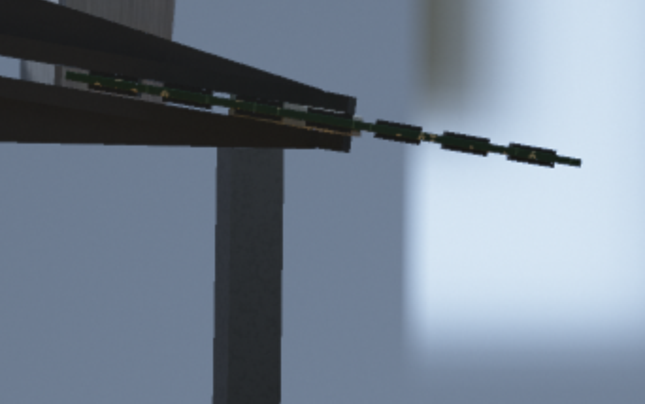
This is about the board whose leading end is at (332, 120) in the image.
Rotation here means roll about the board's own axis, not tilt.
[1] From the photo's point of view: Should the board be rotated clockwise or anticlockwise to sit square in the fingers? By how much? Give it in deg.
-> 0°
